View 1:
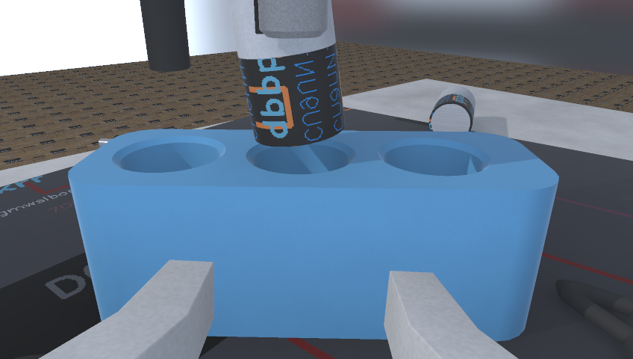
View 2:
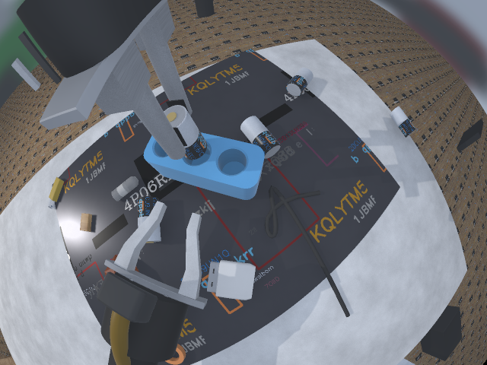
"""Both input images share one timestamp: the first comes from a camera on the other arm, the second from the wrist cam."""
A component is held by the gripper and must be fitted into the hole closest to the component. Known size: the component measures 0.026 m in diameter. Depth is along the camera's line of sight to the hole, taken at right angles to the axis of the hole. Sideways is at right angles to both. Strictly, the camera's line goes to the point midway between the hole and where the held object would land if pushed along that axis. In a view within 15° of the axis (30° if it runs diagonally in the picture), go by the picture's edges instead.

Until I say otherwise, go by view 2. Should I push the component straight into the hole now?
No. Tilt the component's tail end 6° to the right and 5° nearer to the camera, pivoting on its bottom. Then push it straight in.
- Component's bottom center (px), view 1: (300, 131)
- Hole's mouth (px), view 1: (301, 153)
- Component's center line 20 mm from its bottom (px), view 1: (288, 60)
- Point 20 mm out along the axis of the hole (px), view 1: (300, 83)
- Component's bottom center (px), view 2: (194, 148)
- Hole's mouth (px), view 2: (196, 151)
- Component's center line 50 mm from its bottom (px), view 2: (171, 117)
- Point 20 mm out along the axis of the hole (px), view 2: (191, 141)
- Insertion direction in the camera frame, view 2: [0.04, 0.34, 0.94]
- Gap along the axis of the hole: 6.4 mm
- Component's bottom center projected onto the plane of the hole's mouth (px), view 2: (196, 151)
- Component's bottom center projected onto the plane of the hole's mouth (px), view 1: (300, 152)
